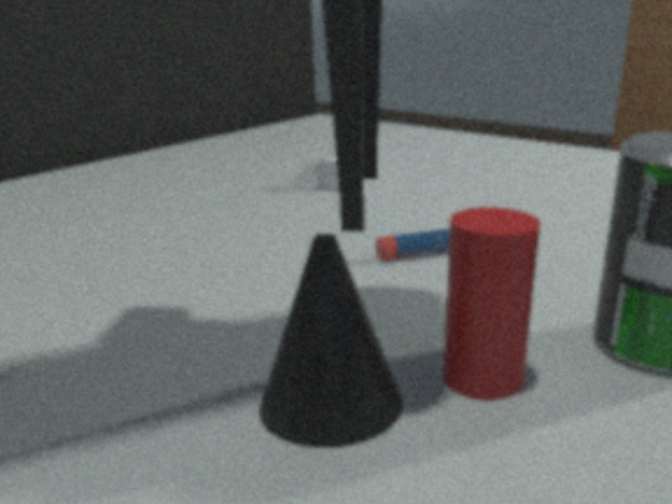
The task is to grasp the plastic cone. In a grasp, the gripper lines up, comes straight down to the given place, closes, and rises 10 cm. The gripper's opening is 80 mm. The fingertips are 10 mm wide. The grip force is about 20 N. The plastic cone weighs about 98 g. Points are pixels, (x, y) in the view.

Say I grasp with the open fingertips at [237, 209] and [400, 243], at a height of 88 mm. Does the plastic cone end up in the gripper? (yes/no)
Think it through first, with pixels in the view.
Way in: clear.
Between the pads: nothing. They close 6 mm short of it.
Answer: no
